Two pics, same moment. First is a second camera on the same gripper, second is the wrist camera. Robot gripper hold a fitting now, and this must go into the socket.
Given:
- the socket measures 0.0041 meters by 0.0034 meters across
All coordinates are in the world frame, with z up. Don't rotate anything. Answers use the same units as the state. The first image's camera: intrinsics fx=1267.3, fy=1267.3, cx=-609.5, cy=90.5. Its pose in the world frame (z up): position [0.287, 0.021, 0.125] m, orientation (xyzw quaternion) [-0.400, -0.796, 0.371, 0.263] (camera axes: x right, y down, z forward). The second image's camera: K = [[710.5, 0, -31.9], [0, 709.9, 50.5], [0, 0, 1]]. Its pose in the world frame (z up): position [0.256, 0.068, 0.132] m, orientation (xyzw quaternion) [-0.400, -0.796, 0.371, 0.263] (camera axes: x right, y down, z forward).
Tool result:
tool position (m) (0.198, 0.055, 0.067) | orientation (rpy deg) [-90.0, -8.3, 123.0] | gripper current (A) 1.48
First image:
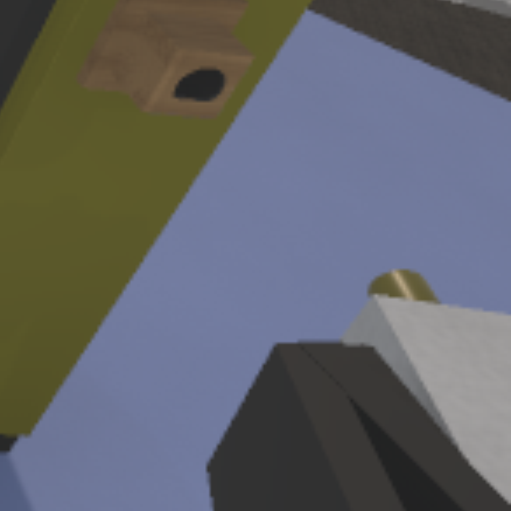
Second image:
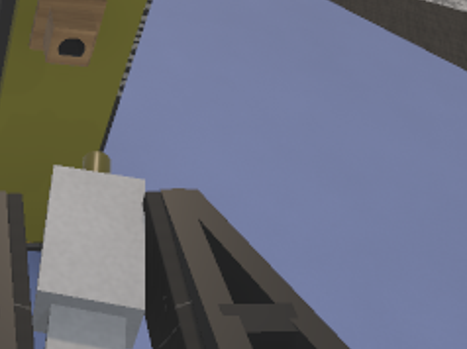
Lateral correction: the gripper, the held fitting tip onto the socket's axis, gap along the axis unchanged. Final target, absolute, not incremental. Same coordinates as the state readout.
(0.198, 0.055, 0.066)
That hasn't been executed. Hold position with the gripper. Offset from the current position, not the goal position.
(0.000, 0.000, 0.000)
